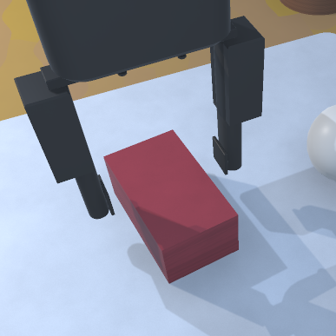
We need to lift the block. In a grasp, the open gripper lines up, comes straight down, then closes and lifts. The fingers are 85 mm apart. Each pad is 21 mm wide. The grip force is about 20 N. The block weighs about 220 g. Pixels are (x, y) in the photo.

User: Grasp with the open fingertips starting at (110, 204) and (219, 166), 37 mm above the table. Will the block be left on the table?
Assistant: No.
